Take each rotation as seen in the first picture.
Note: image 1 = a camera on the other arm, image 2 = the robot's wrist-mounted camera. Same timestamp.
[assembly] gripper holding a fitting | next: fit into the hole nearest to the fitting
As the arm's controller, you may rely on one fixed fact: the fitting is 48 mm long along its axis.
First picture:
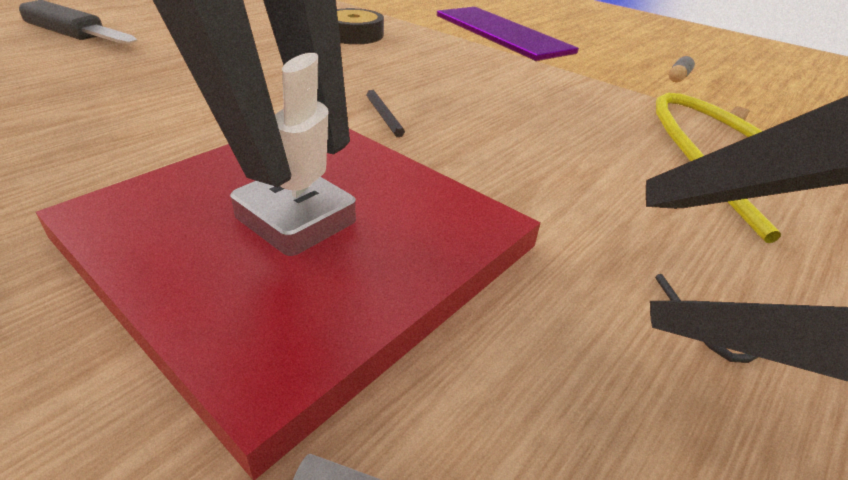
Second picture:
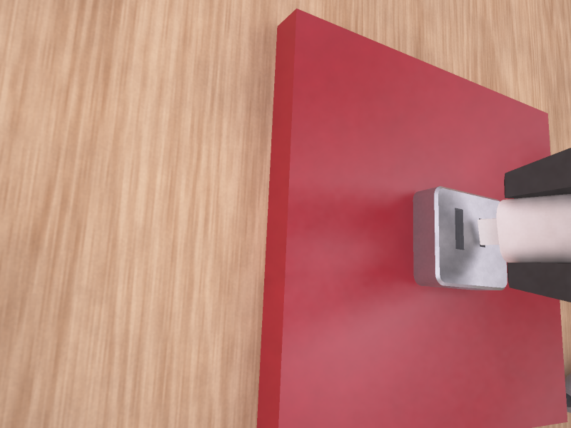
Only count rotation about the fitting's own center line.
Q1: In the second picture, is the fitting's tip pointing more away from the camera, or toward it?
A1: away
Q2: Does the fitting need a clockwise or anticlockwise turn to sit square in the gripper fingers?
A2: clockwise
